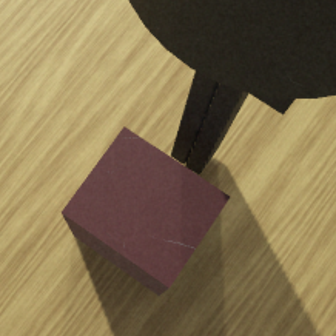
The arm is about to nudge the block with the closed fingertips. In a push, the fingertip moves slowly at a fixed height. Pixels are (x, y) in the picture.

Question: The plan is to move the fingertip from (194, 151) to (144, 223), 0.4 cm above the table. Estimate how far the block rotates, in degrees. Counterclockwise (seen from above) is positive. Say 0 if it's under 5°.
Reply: 0
